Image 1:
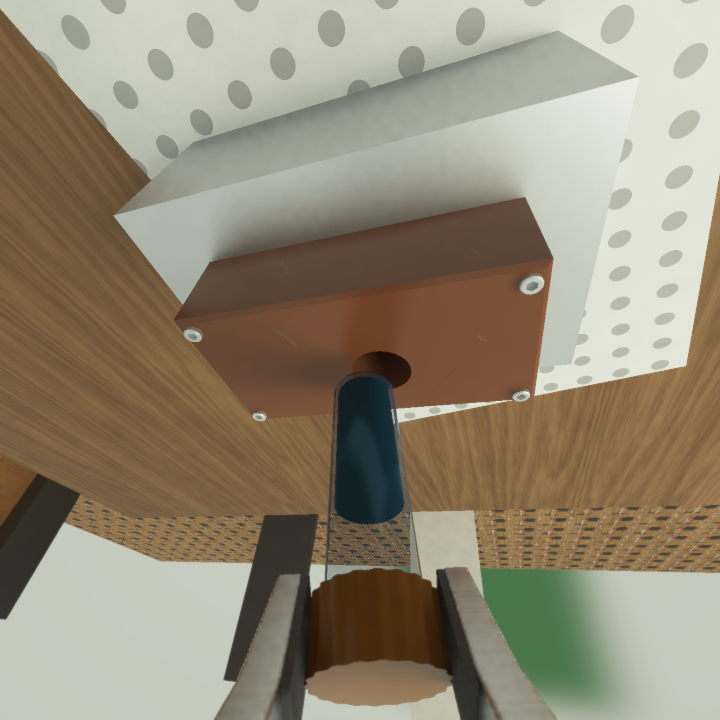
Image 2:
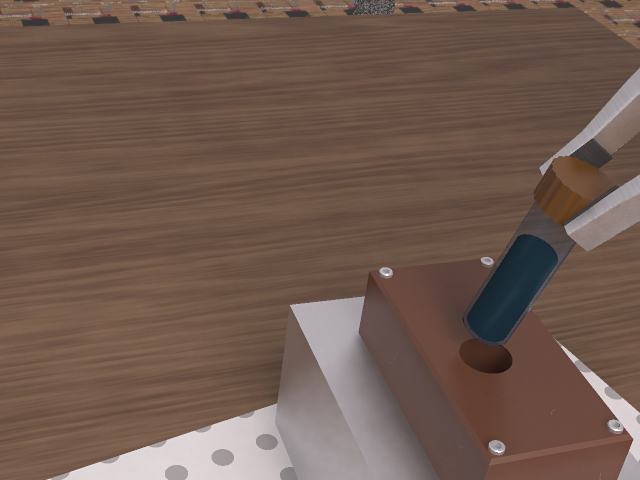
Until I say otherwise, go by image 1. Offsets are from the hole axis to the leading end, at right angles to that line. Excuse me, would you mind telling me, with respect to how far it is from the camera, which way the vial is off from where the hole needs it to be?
Too far from the camera

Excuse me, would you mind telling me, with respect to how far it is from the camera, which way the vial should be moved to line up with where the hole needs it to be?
Nearer the camera

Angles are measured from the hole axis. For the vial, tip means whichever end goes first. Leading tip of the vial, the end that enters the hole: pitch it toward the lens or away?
Toward the lens

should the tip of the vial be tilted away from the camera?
no

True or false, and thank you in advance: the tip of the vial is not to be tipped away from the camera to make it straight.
True

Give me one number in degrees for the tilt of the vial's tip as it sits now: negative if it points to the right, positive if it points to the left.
+6°

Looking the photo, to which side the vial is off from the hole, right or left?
Left
